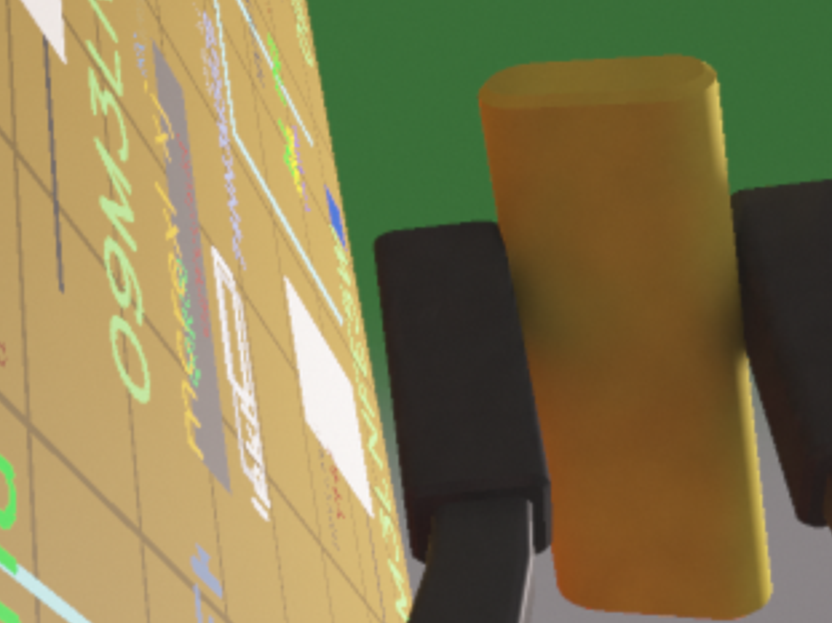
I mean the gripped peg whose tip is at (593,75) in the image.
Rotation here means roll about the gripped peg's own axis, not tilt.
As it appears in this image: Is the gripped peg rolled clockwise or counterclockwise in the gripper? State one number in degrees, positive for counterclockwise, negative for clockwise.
-19

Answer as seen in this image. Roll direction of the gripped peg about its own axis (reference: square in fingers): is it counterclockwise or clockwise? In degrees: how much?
Clockwise, 19 degrees

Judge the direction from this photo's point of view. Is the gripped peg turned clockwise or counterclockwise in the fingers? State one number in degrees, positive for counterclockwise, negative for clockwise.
-19
